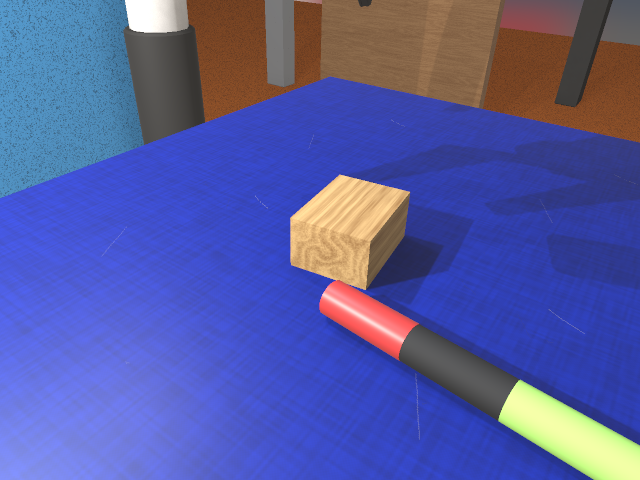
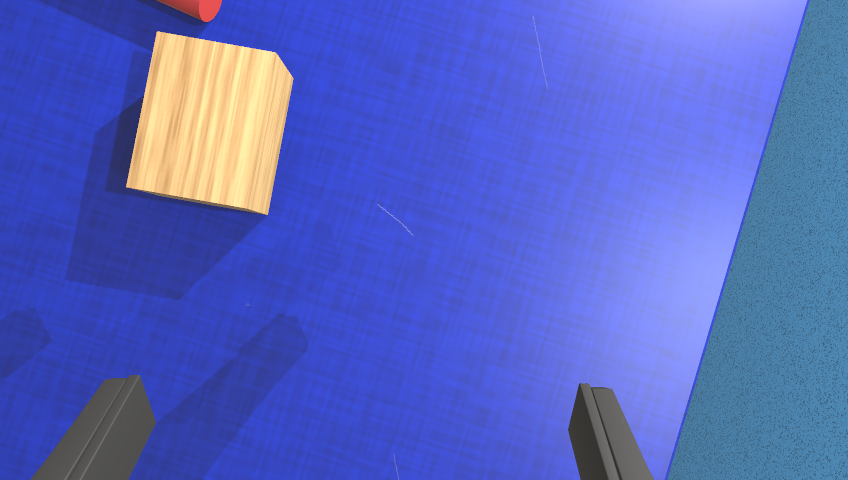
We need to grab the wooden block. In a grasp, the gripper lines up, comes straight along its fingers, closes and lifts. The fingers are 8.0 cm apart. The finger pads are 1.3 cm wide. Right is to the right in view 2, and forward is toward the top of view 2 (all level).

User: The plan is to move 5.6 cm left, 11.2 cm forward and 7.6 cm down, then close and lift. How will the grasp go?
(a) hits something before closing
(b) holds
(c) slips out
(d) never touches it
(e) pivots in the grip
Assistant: d
